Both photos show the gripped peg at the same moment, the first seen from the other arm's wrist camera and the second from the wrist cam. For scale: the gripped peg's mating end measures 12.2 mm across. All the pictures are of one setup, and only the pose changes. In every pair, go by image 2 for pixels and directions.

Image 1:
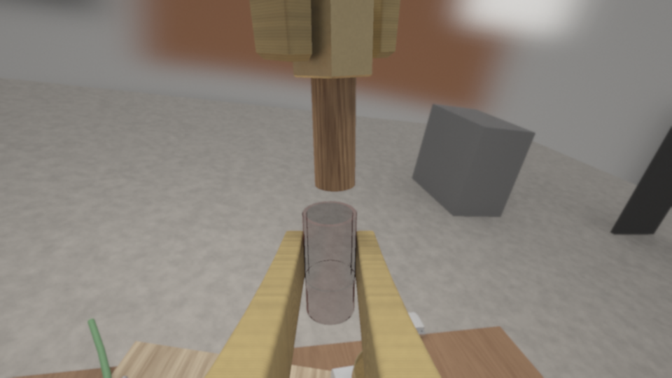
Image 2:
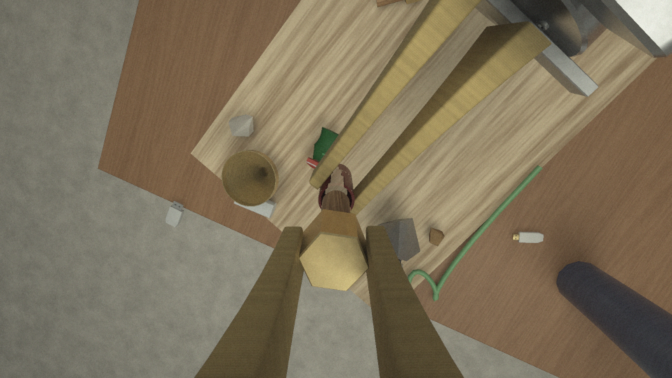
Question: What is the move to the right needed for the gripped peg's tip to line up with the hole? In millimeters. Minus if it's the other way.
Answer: 0.2

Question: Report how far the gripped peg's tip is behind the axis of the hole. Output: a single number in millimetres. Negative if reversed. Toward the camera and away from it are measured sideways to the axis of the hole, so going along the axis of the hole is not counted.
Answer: -2.7

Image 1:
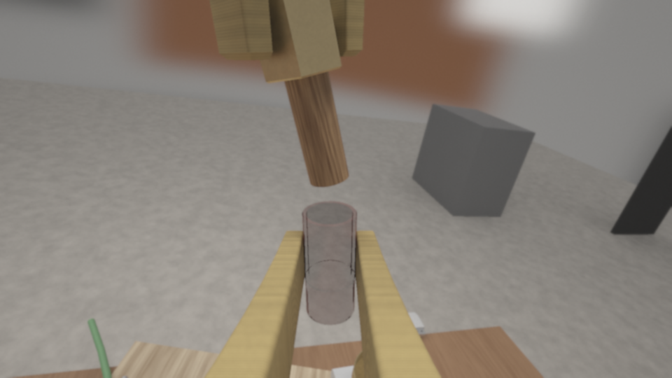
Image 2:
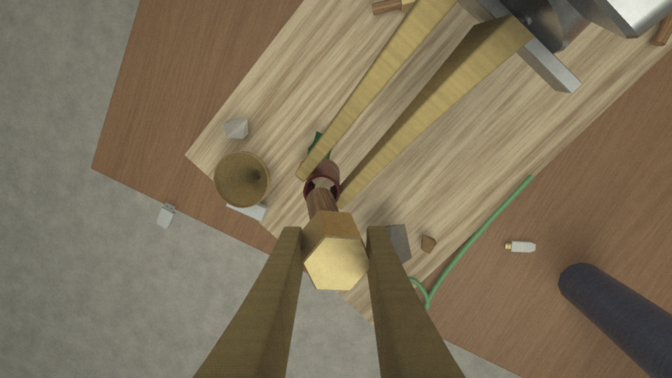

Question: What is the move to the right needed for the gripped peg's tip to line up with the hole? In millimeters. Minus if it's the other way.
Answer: 0.1

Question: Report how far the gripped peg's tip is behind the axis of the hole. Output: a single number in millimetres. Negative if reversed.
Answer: 0.0

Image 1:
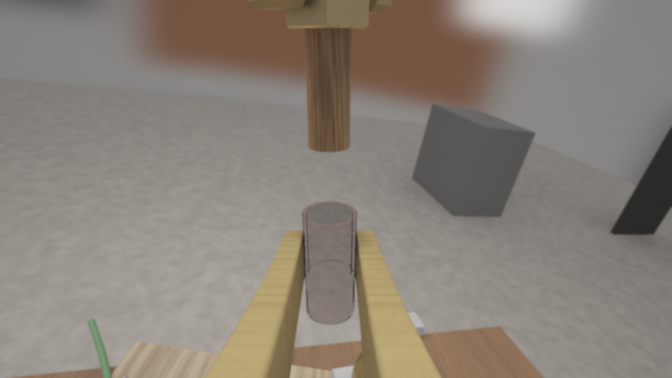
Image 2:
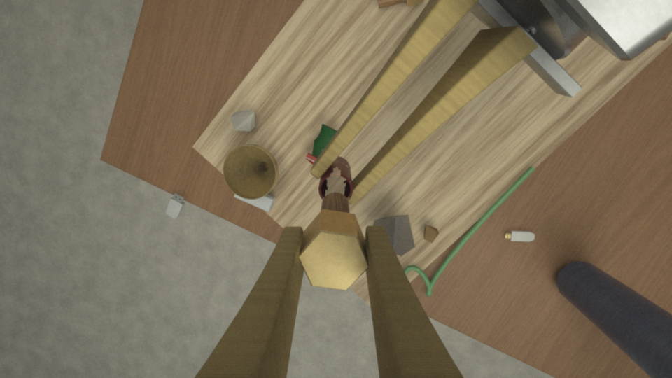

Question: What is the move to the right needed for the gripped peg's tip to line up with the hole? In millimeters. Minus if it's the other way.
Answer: 0.0

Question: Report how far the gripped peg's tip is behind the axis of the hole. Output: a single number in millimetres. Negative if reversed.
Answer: 0.0
